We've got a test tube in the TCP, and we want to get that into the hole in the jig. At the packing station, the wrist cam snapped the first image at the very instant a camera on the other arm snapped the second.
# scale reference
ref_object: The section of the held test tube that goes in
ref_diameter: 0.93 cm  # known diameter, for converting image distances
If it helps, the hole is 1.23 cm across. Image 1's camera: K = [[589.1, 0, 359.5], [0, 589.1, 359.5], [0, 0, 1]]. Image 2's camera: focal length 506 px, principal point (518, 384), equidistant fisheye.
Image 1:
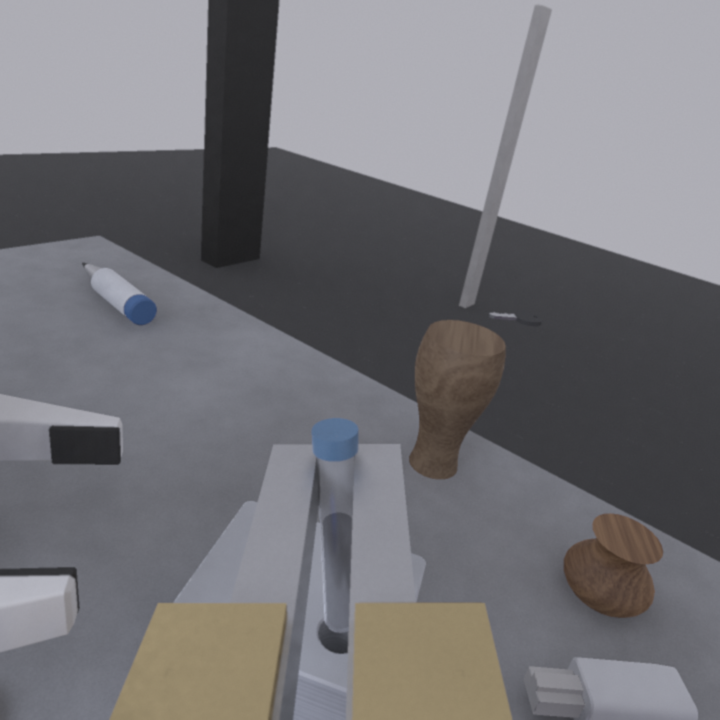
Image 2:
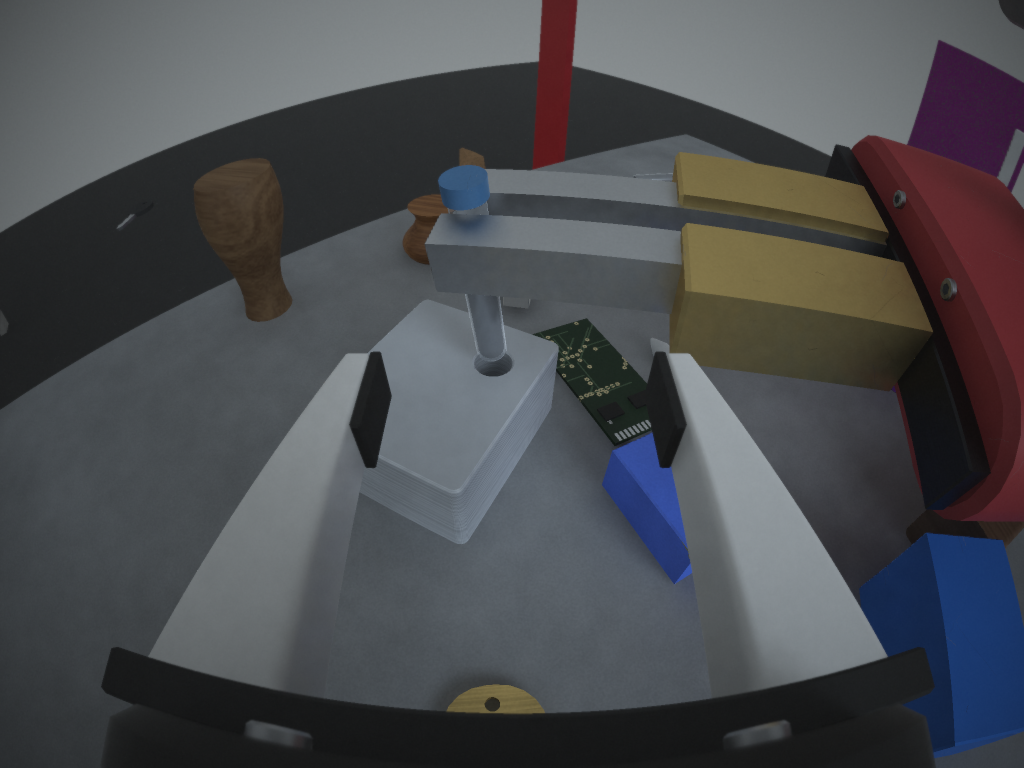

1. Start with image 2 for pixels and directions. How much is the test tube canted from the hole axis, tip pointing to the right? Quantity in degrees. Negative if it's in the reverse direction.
+6

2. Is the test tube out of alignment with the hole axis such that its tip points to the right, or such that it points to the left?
Right

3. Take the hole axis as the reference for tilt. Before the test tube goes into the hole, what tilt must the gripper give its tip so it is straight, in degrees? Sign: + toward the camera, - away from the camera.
+8°

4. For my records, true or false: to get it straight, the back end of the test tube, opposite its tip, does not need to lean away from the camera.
False
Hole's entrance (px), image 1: (339, 632)
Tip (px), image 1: (341, 620)
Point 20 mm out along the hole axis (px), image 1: (349, 583)
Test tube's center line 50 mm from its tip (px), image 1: (336, 471)
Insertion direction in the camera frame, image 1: [-0.15, 0.87, 0.46]
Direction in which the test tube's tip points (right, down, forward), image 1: [0.01, 0.92, 0.40]
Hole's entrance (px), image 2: (493, 361)
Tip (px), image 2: (492, 351)
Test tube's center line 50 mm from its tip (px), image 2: (469, 218)
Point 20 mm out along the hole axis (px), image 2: (493, 311)
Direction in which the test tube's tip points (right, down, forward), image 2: [0.07, 0.59, 0.81]
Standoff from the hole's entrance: 5 mm
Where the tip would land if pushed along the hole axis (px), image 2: (491, 362)
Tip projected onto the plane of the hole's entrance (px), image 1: (338, 631)

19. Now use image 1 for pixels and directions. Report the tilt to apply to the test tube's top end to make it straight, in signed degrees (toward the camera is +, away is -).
+3°

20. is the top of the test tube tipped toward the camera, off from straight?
no
